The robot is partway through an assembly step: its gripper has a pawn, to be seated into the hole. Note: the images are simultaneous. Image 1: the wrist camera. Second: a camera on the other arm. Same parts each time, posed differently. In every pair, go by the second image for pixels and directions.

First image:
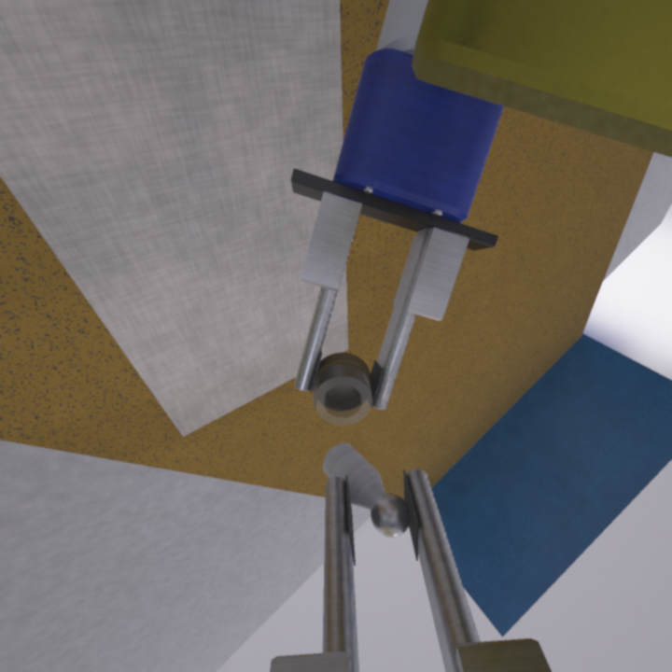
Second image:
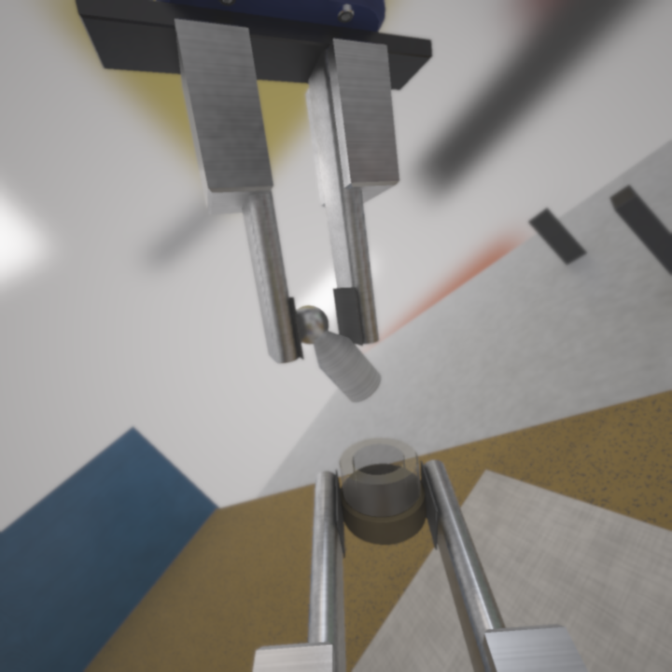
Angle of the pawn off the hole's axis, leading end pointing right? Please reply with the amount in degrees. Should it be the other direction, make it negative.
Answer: +30
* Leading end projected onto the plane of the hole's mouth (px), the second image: (371, 437)
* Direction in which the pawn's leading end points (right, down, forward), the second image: [0.62, 0.71, 0.34]
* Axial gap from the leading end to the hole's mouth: 22.9 mm

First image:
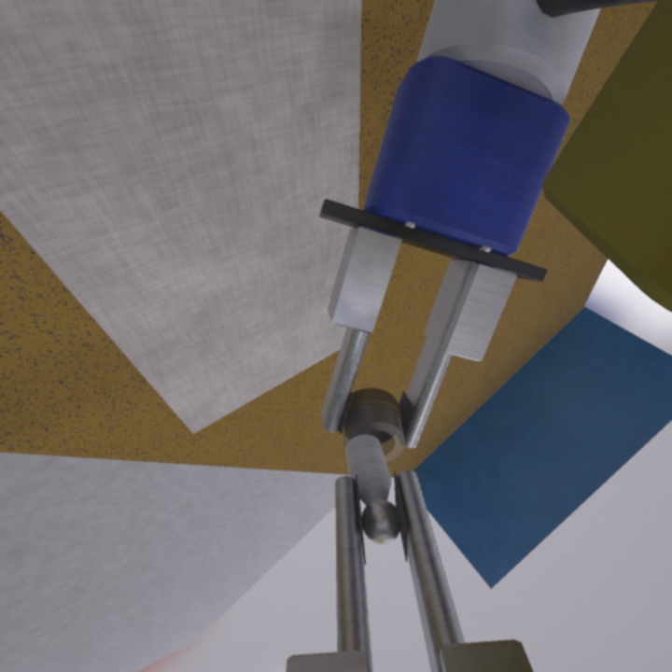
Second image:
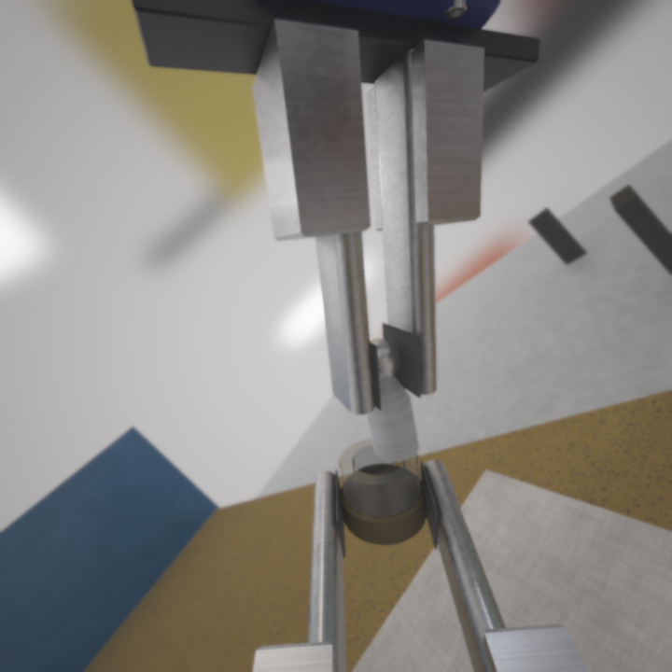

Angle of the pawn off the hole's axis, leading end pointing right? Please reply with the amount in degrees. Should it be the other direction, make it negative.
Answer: +5
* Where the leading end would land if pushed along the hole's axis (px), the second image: (397, 459)
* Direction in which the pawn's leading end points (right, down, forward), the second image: [0.22, 0.94, 0.25]
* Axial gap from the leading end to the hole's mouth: 4.4 mm

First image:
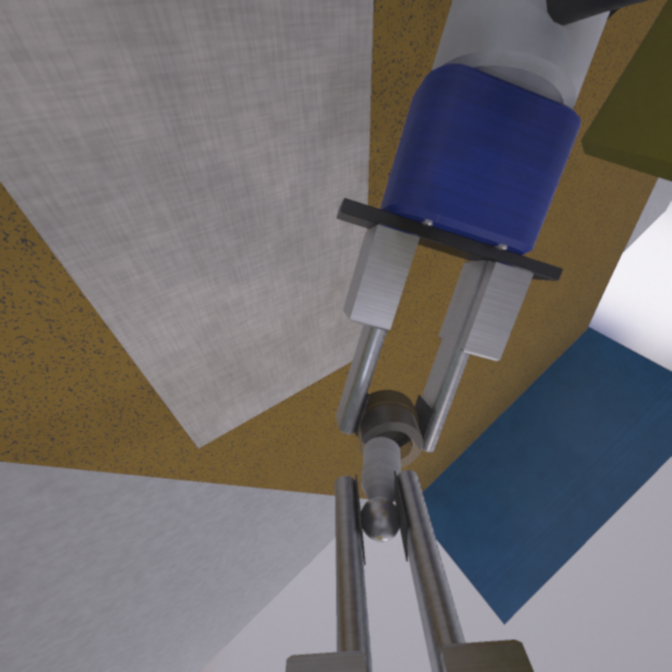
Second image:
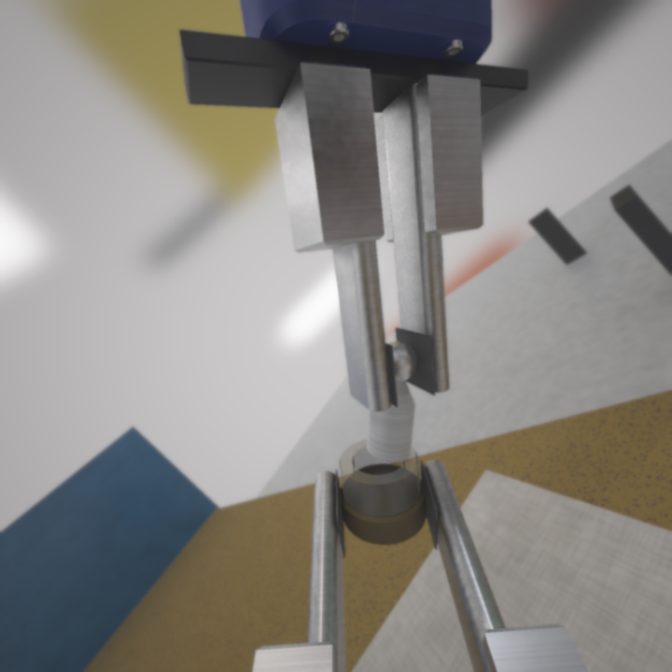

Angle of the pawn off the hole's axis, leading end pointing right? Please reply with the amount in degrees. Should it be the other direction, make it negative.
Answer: -10
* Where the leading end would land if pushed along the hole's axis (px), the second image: (388, 454)
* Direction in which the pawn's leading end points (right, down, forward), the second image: [-0.04, 0.98, 0.21]
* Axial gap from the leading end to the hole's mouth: 1.6 mm

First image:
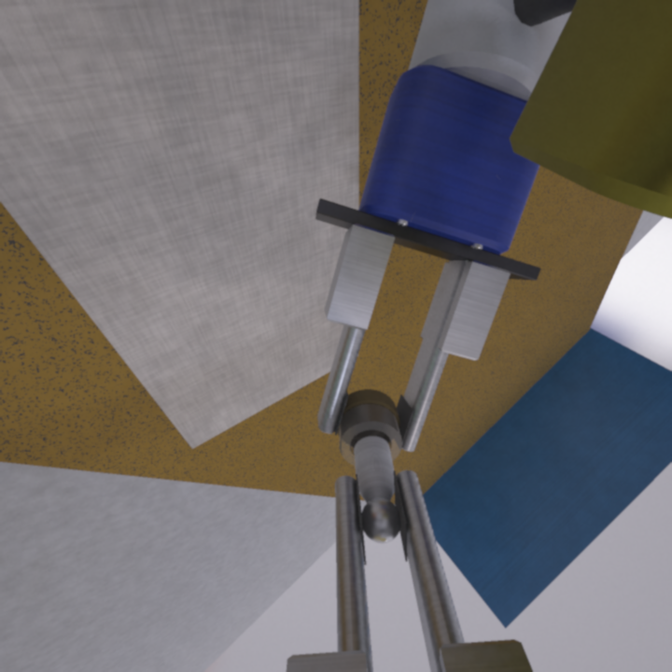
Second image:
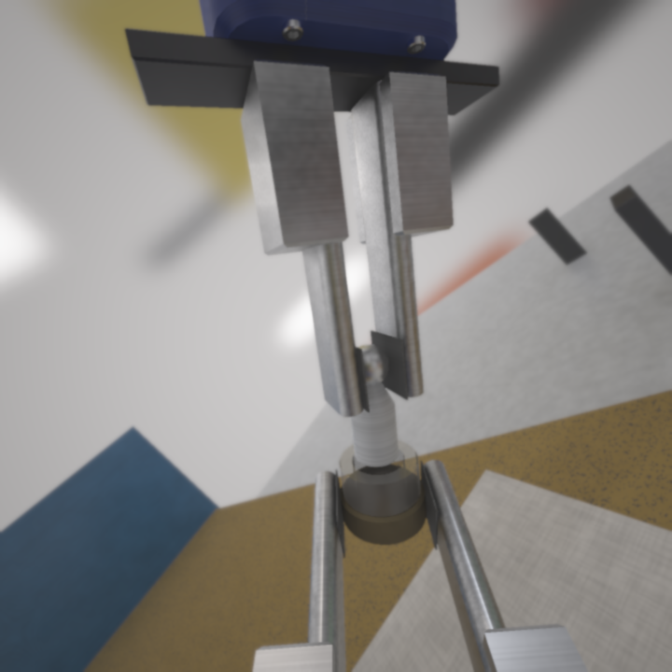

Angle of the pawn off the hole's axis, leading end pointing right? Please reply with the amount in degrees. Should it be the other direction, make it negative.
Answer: -1
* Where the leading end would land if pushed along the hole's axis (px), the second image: (377, 458)
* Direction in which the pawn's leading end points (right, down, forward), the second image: [0.11, 0.97, 0.22]
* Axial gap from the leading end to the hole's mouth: 1.8 mm

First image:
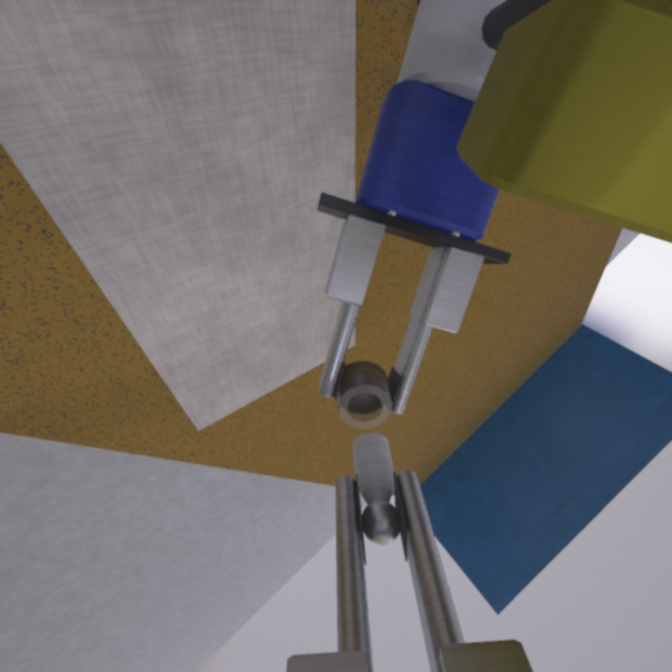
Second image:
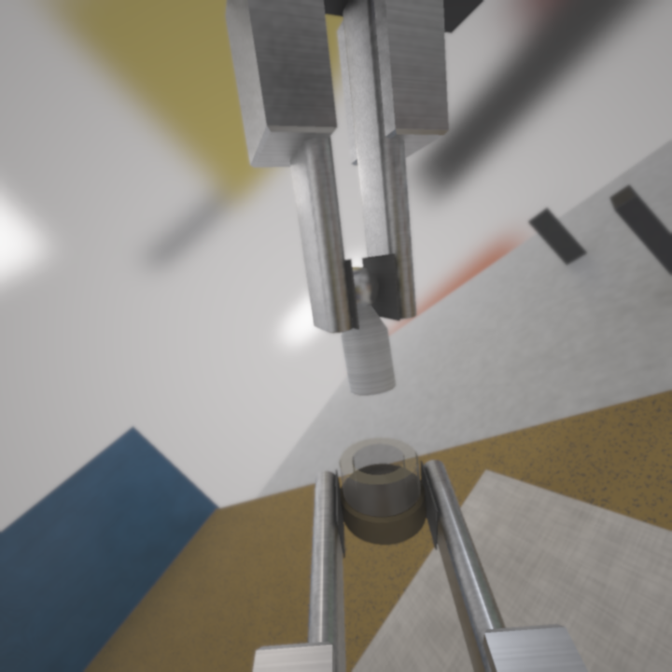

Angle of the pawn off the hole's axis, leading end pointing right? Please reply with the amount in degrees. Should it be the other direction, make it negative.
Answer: +3
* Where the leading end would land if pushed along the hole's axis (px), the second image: (380, 461)
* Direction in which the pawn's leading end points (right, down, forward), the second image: [0.16, 0.98, 0.10]
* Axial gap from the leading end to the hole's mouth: 29.0 mm

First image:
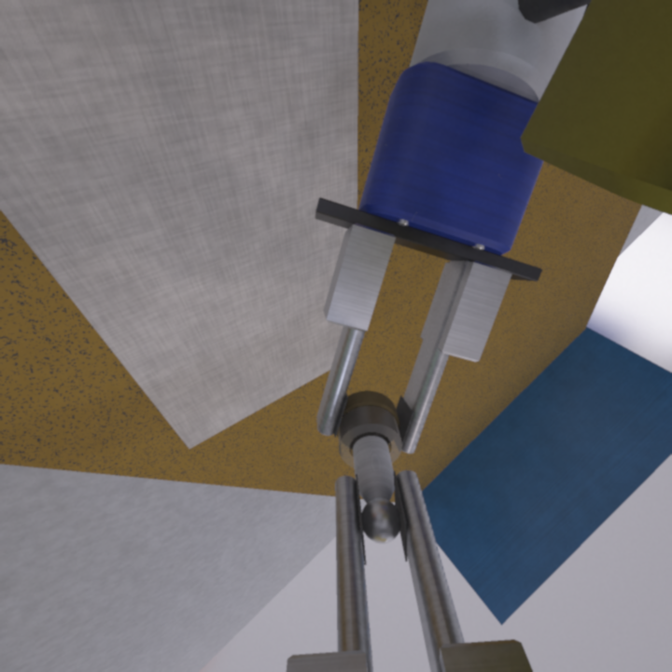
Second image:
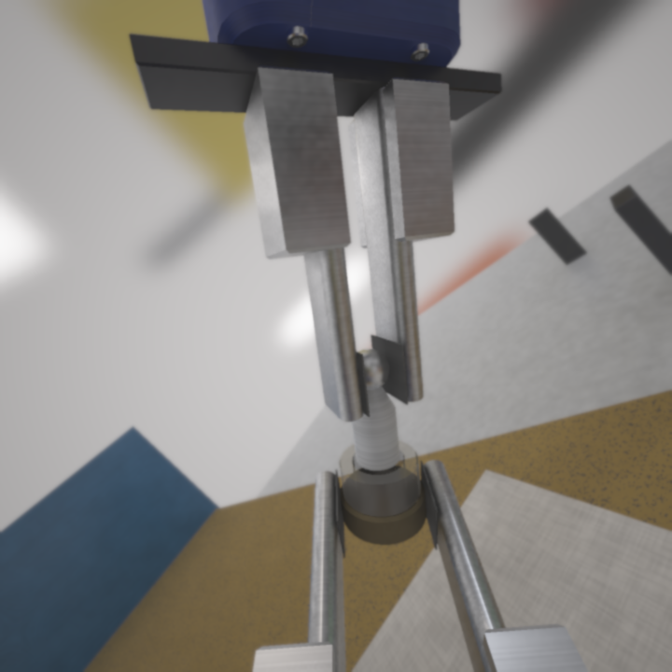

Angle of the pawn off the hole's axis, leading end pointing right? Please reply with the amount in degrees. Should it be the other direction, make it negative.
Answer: 0
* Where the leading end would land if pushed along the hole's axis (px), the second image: (378, 458)
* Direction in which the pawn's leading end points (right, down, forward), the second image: [0.12, 0.97, 0.22]
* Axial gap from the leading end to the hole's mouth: 0.2 mm
